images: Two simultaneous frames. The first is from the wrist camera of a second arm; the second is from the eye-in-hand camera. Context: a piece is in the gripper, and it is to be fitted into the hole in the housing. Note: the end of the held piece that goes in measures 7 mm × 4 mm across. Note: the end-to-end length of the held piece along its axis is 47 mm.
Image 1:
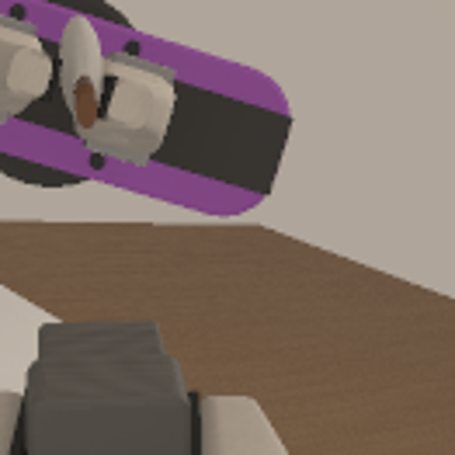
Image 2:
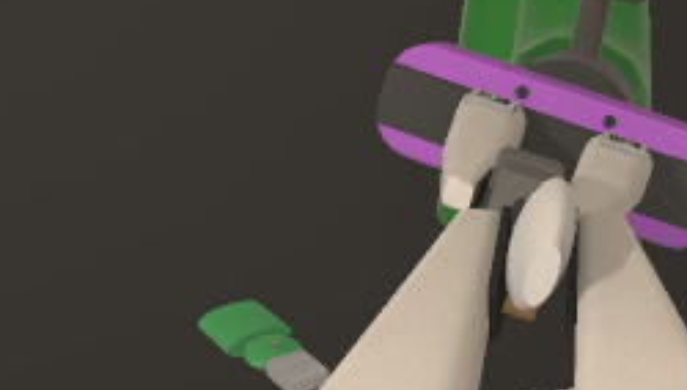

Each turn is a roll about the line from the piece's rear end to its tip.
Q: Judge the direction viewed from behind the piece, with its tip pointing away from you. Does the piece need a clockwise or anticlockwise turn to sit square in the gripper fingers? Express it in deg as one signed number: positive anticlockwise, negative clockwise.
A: 20
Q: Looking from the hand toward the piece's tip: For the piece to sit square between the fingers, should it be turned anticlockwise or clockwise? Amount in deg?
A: anticlockwise, 20 deg
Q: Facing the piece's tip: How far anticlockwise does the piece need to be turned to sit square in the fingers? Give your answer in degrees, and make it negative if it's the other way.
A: -20
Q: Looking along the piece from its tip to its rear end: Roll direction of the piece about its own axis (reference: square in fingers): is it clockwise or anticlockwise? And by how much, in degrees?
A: anticlockwise, 20 deg
